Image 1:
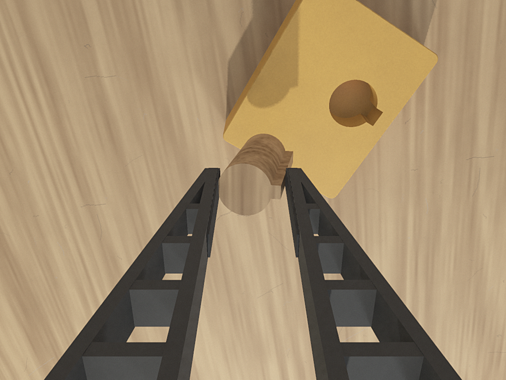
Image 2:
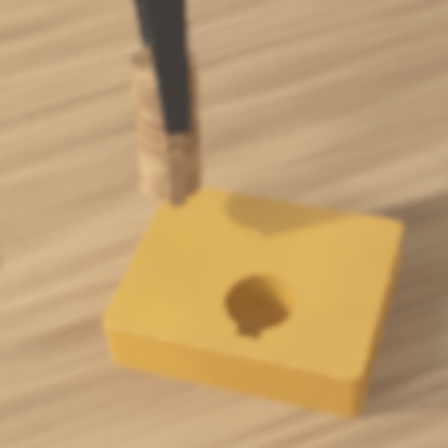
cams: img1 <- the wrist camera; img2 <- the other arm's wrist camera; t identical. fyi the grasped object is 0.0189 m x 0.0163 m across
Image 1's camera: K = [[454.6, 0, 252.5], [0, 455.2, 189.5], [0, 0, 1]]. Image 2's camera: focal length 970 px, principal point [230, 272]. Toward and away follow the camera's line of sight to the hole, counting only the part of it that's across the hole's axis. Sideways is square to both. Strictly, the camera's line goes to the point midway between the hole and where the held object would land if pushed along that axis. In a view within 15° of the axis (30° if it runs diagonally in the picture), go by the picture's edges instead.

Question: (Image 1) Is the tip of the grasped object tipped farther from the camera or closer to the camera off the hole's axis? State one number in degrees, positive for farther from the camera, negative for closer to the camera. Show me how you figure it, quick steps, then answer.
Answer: Tip at [264, 155]
30 mm back along its center line: [249, 181]
If it were straight, that would be at [265, 190]
The difference has a component of 13.2 px closer to the camera
At about 2.95 px/mm, that's 13.2 / 2.95 = 4.5 mm
Its tail end leans asin(4.5 / 30) = 9° that way, so its tip points farther from the camera
=> +9

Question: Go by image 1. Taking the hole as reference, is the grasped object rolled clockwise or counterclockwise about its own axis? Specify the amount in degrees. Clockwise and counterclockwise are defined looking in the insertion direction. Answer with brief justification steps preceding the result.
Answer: Across its tip, its midline runs from [239, 153] to [289, 156]
Matched to the hole, that would run from [242, 141] to [285, 168]
So it's rolled about 31° counterclockwise
=> counterclockwise, 31°

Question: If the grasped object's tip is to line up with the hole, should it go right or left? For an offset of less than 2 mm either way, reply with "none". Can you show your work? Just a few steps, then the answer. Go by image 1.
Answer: Tip at [264, 155], hole at [353, 103]
Gap along the axis ≈ 14.9 mm
Pushed straight in, it lands at [263, 141]
Its miss has a component of 96.9 px left
Scale that way ≈ 2.58 px/mm
Offset = 96.9 / 2.58 = 37.6 mm
=> right

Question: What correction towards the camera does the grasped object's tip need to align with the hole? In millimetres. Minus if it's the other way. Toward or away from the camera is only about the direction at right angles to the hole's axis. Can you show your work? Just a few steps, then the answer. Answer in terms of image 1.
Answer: Image 1: tip at [264, 155], hole at [353, 103]
Image 2: tip at [171, 184], hole at [260, 301]
Let g be the gap along the axis, d the offset away from image 1's camera, and s the offset to the right in image 1
s ≈ -37.6 mm
In image 1 it looks -4.1 mm out along the axis: 0.33 g + 0.9 d + 0.29 s = -4.1
In image 2 it looks 33.5 mm out along the axis: 0.62 g - 0.41 d - 0.67 s = 33.5
Solving: g = 14.8 mm, d = 2.1 mm
=> +2.1

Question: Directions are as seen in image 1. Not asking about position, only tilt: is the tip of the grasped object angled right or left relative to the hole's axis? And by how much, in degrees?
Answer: right, 7°

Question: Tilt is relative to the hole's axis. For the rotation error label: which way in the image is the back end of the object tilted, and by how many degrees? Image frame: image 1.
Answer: Left, 7°

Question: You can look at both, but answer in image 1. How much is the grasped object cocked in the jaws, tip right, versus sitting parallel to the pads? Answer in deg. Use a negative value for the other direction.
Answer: +10
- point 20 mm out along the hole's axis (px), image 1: [364, 119]
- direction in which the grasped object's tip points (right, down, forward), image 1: [0.18, -0.35, 0.92]
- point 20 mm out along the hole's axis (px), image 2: [256, 251]
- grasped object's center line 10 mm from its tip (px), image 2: [169, 152]
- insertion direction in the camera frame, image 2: [0.07, 0.64, 0.76]
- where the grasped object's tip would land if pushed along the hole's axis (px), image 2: [177, 221]
